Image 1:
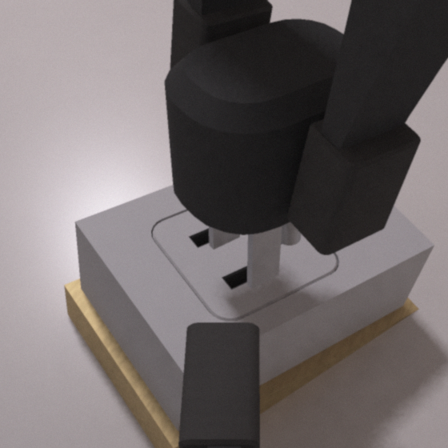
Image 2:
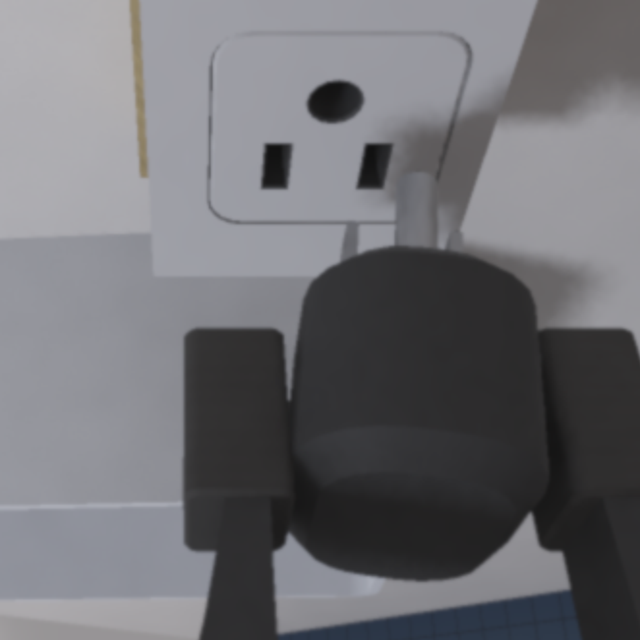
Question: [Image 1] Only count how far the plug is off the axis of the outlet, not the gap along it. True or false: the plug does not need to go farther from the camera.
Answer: False
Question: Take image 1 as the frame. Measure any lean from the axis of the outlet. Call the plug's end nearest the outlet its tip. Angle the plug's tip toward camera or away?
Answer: away
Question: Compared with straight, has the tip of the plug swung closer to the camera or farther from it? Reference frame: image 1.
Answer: closer
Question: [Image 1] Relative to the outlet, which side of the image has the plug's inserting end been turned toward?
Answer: Right
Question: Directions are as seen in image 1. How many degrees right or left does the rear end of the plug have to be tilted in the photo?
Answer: 7° right.
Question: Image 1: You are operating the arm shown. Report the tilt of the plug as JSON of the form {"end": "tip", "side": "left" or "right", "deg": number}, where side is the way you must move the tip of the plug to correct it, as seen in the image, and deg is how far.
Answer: {"end": "tip", "side": "left", "deg": 7}
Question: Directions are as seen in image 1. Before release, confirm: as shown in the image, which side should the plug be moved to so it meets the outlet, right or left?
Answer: Left
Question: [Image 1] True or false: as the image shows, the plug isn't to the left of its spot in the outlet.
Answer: True
